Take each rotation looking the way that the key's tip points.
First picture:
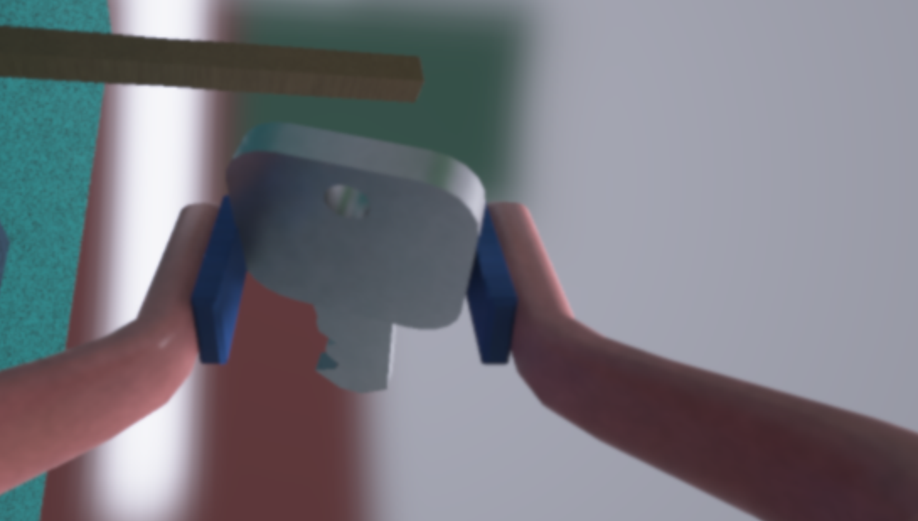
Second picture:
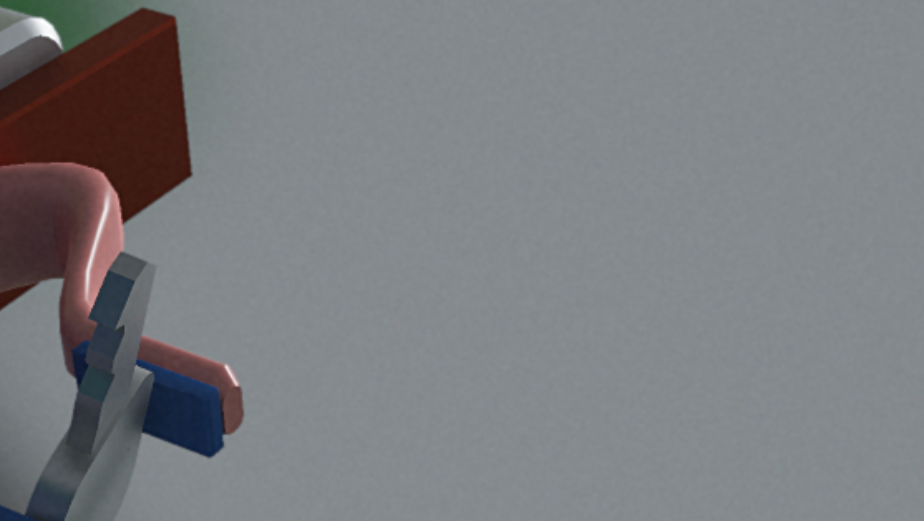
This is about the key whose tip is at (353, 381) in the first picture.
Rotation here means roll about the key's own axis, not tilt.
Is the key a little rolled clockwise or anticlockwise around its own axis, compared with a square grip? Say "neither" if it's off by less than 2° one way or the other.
Clockwise
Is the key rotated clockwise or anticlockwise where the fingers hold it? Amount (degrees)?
Clockwise, 16°
